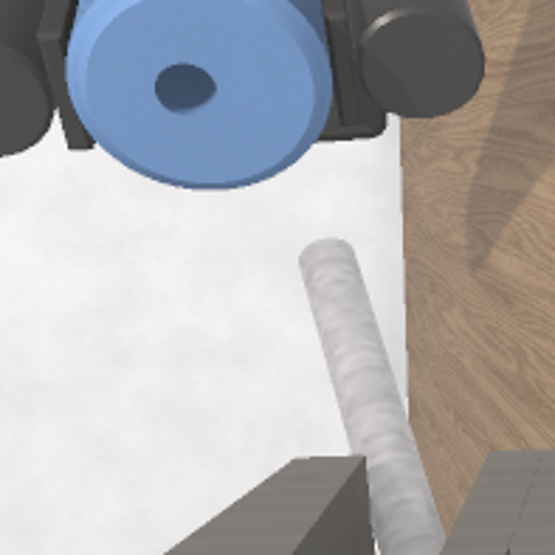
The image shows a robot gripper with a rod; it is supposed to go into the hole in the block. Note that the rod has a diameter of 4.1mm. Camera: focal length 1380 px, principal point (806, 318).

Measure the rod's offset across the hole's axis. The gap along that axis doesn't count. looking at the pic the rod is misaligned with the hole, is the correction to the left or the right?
to the left

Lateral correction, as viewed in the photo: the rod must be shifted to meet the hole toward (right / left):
Left

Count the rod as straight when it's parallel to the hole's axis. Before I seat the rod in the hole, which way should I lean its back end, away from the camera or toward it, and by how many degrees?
Toward the camera, by 11 degrees.

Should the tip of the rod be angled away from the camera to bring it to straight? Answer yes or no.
yes

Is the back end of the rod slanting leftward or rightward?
It slants rightward.
